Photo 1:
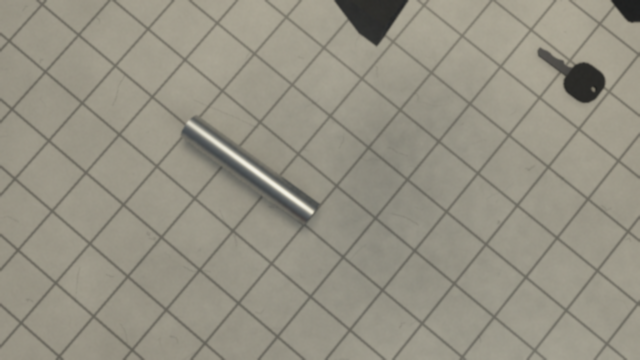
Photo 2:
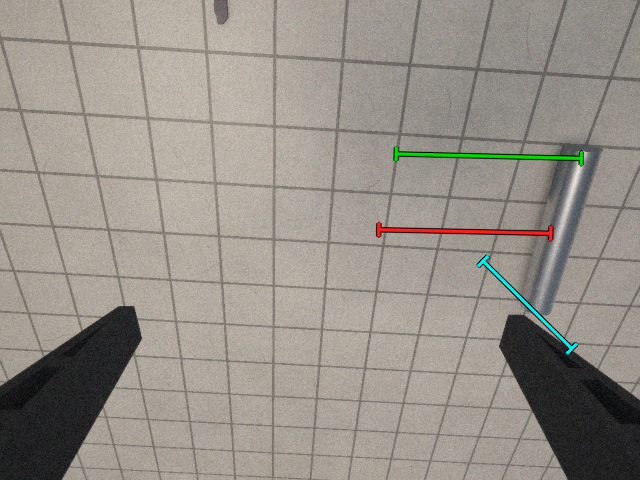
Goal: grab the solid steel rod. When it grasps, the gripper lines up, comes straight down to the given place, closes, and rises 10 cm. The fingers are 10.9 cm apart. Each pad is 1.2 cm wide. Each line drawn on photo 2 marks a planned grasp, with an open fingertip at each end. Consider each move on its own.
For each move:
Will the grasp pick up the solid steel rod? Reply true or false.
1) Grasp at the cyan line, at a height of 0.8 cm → false
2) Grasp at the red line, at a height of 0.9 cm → false
